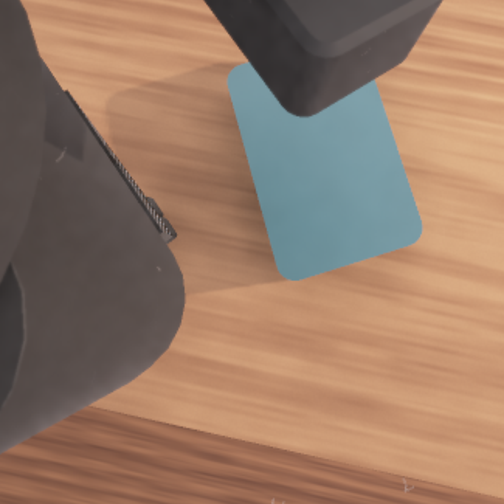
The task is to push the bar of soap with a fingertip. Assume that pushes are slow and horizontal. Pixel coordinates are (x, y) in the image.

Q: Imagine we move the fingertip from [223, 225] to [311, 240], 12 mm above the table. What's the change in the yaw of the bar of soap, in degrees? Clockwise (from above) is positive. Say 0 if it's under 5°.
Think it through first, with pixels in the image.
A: In the image, it goes mostly right.
The center of mass is at [323, 157].
The push's line passes below the center of mass.
Pushing right, below the center of mass, turns it counterclockwise.
Answer: -23
